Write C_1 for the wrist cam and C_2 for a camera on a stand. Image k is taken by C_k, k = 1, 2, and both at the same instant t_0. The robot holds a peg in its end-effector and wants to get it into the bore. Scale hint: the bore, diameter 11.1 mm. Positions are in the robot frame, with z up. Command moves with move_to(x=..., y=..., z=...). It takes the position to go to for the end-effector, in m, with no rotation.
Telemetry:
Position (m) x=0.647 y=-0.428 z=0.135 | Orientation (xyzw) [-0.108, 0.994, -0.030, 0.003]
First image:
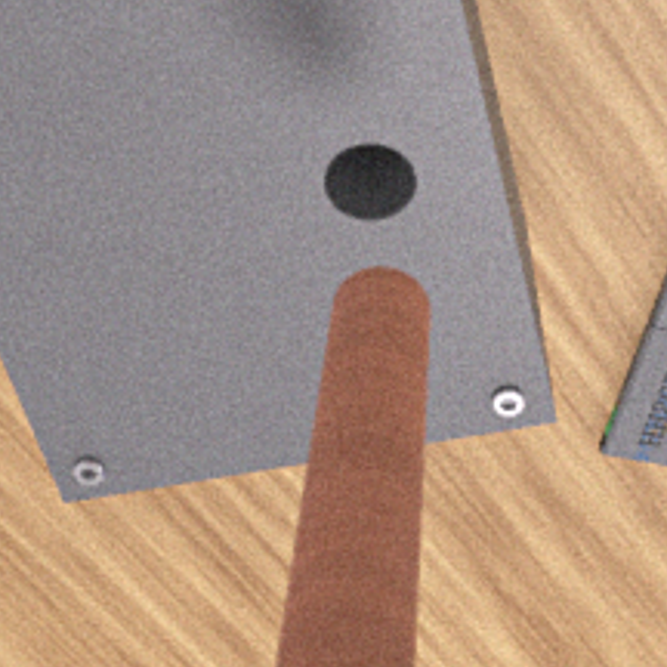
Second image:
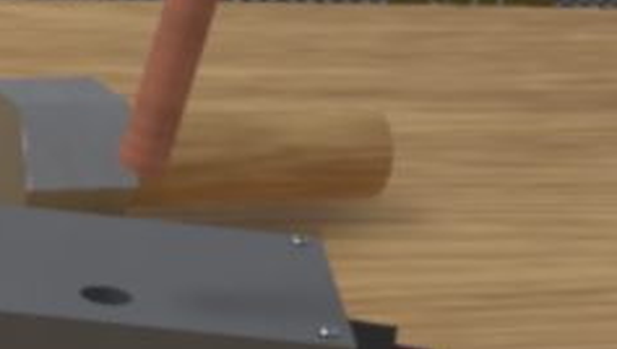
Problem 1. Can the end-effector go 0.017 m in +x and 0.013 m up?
move_to(x=0.664, y=-0.428, z=0.148)
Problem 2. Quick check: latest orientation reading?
[-0.108, 0.994, -0.030, 0.003]
